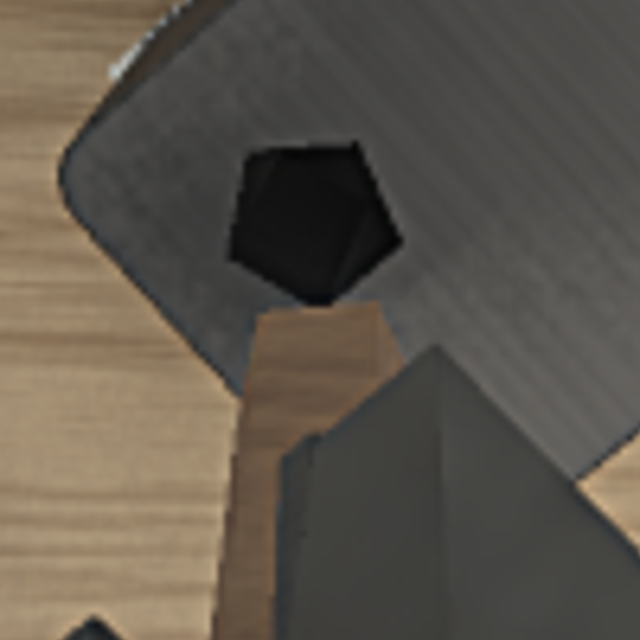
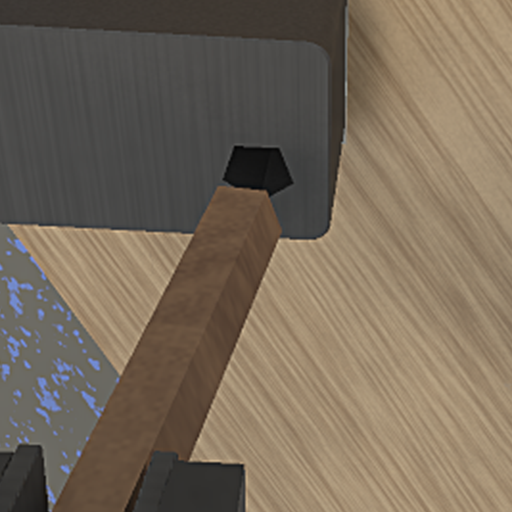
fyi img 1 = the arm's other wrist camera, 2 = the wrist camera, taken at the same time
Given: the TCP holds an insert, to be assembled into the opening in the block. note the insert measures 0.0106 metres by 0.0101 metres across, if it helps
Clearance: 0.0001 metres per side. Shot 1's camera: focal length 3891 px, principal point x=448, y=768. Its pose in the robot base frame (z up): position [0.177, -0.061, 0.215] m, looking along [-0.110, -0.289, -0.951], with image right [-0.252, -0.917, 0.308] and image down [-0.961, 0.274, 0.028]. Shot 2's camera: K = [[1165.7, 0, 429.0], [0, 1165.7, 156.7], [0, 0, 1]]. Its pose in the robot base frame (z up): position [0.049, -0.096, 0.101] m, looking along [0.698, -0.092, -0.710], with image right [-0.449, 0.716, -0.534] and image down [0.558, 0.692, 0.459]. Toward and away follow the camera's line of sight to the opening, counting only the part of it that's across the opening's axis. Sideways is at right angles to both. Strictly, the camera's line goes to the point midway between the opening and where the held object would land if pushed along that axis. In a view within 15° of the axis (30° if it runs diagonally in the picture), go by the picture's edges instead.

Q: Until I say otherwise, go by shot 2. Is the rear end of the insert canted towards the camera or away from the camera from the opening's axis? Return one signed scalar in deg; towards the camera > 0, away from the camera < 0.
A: 1

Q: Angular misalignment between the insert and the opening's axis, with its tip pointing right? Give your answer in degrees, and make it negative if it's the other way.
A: 7

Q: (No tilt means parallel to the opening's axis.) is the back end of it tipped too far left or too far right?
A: left

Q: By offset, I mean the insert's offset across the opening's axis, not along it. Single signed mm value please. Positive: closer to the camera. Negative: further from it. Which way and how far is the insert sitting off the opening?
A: 5.5

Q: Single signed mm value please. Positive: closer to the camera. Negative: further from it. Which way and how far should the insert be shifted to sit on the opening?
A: -5.5
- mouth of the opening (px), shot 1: x=311, y=222
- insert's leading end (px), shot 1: x=327, y=385
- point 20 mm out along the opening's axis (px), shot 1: x=266, y=316
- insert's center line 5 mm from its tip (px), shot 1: x=326, y=408
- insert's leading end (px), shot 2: x=243, y=215
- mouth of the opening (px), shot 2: x=257, y=172
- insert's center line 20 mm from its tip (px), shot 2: x=200, y=308
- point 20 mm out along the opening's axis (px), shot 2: x=237, y=257
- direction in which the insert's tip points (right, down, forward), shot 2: [0.13, -0.53, 0.84]
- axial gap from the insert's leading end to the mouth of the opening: 17.6 mm
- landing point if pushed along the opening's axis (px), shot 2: x=261, y=142
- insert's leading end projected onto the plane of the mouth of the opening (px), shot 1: x=362, y=298
